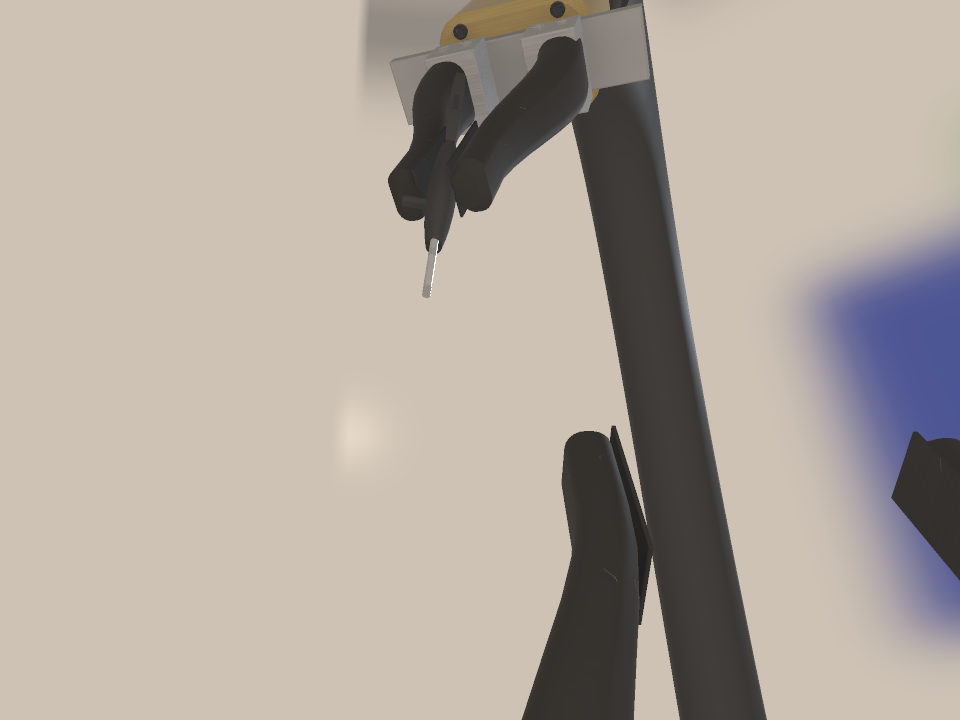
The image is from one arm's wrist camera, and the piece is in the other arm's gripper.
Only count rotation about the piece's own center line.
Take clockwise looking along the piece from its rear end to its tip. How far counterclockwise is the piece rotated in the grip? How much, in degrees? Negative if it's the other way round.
26
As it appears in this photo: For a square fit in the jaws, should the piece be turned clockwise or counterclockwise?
Counterclockwise
